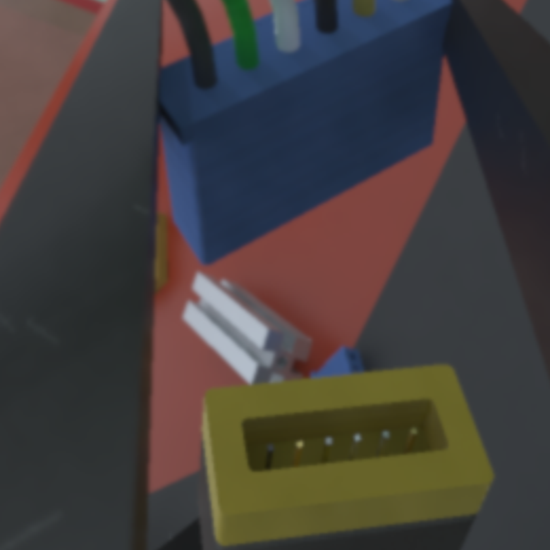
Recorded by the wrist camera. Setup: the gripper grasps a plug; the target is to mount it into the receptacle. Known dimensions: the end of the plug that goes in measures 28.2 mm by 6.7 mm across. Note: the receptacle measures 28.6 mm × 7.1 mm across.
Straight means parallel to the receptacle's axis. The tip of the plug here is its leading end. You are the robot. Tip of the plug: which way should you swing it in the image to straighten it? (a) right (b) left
b
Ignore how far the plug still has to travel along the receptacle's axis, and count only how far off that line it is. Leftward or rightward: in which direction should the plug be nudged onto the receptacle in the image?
Rightward
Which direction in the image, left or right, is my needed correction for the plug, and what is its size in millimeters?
Right, 10.0 mm
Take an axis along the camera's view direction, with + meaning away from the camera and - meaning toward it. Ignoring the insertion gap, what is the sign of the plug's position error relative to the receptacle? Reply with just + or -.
-
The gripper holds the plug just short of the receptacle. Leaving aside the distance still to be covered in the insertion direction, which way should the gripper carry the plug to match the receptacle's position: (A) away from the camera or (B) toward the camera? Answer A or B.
A
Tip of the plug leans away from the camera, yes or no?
Yes
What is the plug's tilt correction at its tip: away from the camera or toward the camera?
The tip needs 3.5° toward the camera.
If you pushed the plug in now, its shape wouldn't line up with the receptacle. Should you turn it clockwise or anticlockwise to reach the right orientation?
Turn it clockwise.
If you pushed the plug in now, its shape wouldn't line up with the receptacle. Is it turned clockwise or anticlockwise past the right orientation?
It's turned anticlockwise past it.
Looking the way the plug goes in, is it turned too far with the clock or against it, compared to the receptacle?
Against it
